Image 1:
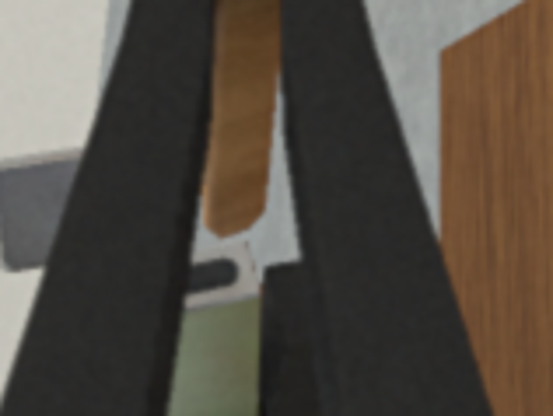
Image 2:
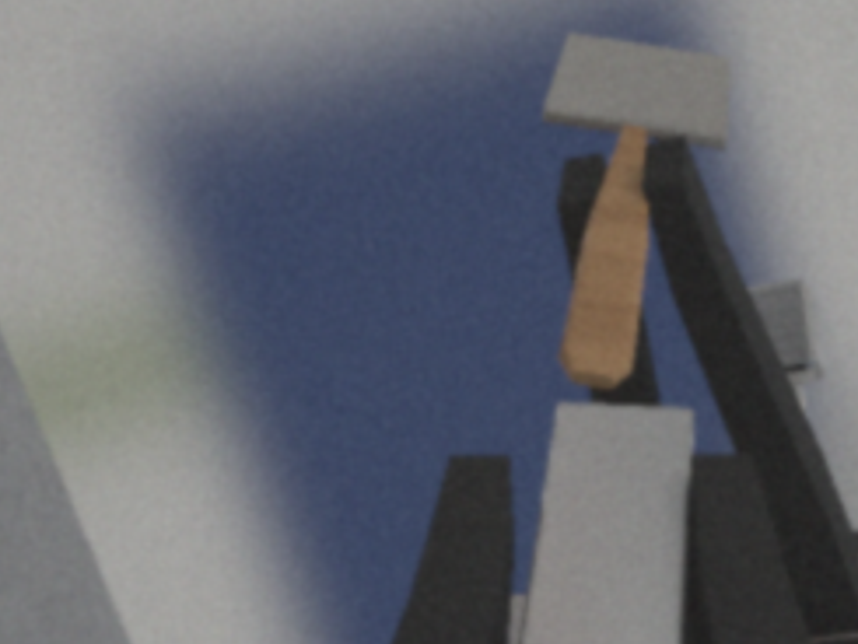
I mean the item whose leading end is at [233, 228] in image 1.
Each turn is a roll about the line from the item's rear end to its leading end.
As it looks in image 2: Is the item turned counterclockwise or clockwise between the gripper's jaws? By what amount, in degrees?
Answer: Clockwise, 22°
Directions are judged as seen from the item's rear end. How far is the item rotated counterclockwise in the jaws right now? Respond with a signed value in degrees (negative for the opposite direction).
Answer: 22
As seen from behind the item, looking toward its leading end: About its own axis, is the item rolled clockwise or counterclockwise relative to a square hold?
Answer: Counterclockwise
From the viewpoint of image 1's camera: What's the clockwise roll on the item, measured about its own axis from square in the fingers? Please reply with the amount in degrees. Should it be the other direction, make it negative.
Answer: -22
